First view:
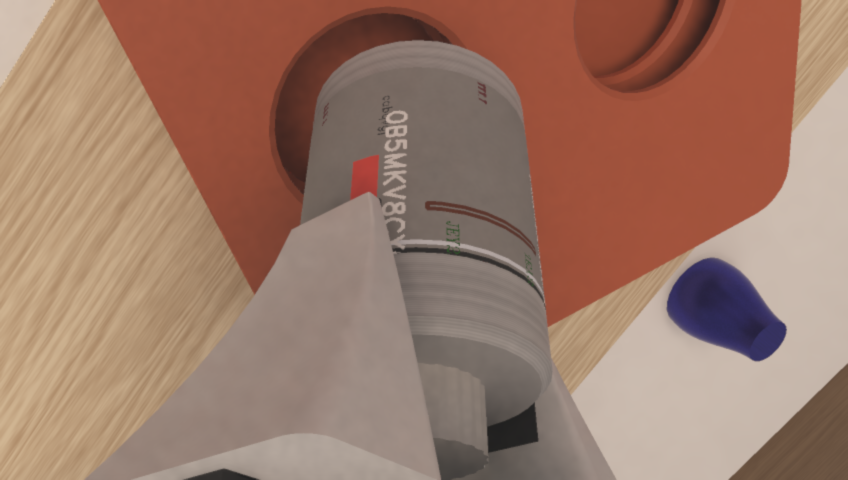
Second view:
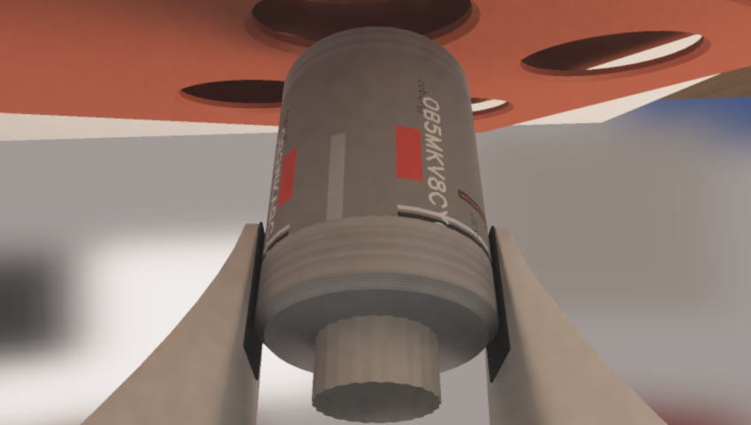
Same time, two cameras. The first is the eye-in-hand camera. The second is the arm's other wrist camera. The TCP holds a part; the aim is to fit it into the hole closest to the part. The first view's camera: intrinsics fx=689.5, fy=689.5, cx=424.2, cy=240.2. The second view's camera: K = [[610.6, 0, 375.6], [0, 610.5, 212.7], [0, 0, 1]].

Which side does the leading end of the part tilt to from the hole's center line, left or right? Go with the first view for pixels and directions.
Right
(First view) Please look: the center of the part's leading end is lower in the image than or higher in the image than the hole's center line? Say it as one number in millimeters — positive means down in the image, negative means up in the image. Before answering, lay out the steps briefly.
Leading end at [419, 118], hole at [382, 124]
Gap along the axis ≈ 16.1 mm
Pushed straight in, it lands at [392, 97]
Its miss has a component of 25.8 px up in the image
Scale that way ≈ 3.86 px/mm
Offset = 25.8 / 3.86 = 6.7 mm
Final answer: -6.7
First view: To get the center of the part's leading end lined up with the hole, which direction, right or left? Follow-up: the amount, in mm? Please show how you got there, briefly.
Leading end at [419, 118], hole at [382, 124]
Gap along the axis ≈ 16.1 mm
Pushed straight in, it lands at [392, 97]
Its miss has a component of 11.2 px right
Scale that way ≈ 3.79 px/mm
Offset = 11.2 / 3.79 = 3.0 mm
Final answer: 3.0 mm left
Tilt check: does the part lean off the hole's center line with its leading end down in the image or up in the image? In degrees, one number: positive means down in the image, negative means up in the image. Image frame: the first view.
-24
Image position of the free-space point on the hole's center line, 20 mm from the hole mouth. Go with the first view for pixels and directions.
[414, 153]
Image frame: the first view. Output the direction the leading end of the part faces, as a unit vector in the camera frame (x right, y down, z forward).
[0.00, -0.82, 0.58]
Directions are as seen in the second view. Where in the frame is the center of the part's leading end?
[376, 97]
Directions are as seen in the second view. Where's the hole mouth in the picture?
[362, 26]
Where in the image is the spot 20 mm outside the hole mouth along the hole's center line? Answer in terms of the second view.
[365, 107]
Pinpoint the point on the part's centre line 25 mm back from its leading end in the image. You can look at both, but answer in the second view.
[376, 173]
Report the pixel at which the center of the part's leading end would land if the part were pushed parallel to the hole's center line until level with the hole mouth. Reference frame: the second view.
[373, 34]
